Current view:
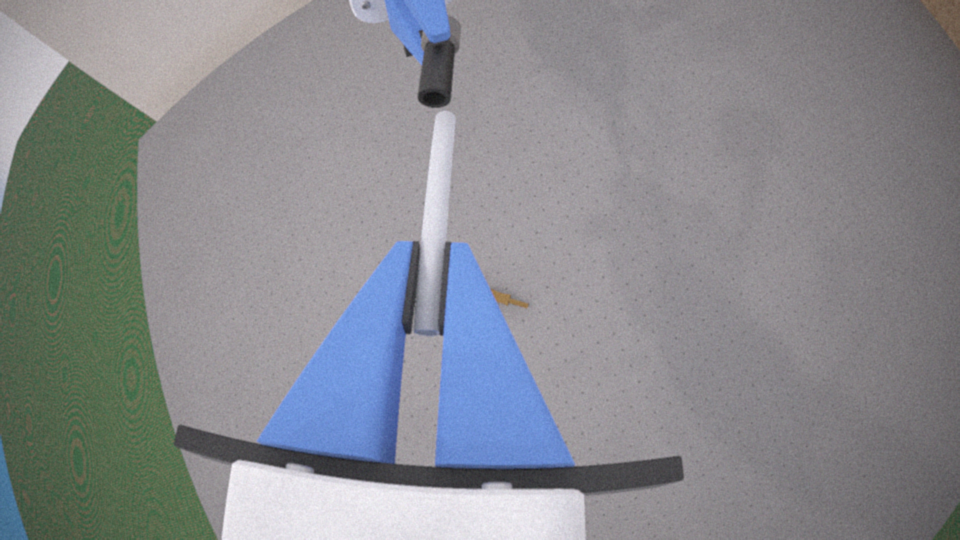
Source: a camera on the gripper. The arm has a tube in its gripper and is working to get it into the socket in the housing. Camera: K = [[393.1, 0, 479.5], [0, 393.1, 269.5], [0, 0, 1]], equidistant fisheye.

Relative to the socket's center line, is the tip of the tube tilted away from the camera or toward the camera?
away
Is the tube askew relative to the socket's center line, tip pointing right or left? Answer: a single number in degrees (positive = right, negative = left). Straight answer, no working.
1
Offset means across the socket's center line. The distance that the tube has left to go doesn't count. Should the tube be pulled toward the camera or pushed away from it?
pulled
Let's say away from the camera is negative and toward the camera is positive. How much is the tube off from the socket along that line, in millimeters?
-11 mm
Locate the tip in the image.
(445, 118)
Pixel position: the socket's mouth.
(434, 98)
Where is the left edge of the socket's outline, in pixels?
(422, 97)
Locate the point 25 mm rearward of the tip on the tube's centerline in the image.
(440, 171)
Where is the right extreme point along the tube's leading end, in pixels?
(455, 119)
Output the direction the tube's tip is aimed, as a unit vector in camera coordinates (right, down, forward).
[0.02, -0.92, 0.40]
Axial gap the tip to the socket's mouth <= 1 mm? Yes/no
yes
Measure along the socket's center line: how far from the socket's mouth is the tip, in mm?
1 mm
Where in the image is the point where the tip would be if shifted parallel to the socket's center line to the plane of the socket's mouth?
(445, 116)
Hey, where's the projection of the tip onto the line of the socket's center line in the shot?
(434, 100)
